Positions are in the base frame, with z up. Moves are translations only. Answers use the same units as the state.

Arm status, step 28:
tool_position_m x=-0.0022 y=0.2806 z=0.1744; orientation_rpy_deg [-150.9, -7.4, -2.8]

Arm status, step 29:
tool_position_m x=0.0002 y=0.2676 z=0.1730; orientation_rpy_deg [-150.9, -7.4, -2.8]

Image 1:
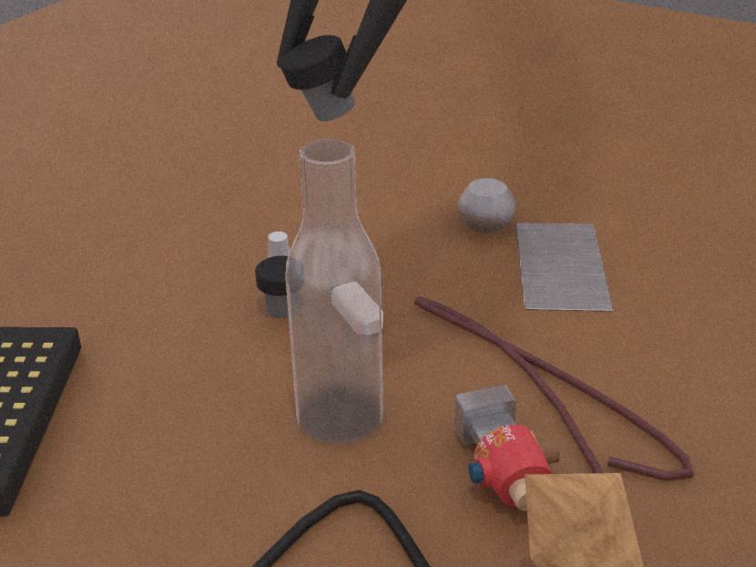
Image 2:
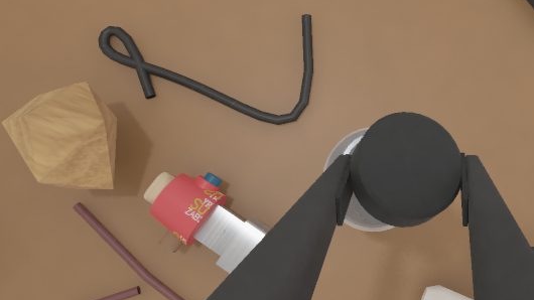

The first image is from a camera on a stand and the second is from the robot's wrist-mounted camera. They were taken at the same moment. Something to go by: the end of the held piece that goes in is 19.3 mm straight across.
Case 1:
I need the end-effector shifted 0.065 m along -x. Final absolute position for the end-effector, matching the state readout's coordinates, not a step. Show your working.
Now at x=0.0002 y=0.2676 z=0.1730
Move by x=-0.0650 y=0.0000 z=0.0000
x: 0.0002 - 0.0650 = -0.0648
y: 0.2676 + 0.0000 = 0.2676
z: 0.1730 + 0.0000 = 0.1730
Answer: x=-0.0648 y=0.2676 z=0.1730
